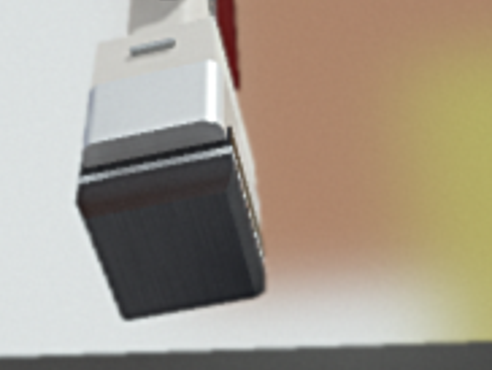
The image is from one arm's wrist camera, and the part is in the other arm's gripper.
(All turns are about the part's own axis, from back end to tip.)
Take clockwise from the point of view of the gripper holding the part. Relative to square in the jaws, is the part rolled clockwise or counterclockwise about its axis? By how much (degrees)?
clockwise, 10°
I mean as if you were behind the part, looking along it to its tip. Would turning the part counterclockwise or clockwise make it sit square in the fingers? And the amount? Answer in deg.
counterclockwise, 10°
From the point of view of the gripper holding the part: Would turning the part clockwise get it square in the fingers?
no
